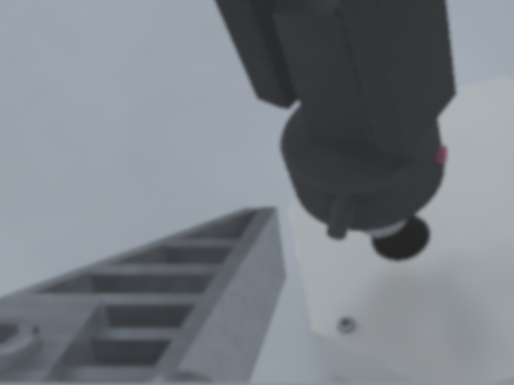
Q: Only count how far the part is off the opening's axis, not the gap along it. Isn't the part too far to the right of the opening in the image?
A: No
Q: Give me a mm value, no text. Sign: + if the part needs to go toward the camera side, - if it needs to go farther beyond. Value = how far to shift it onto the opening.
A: -3.1
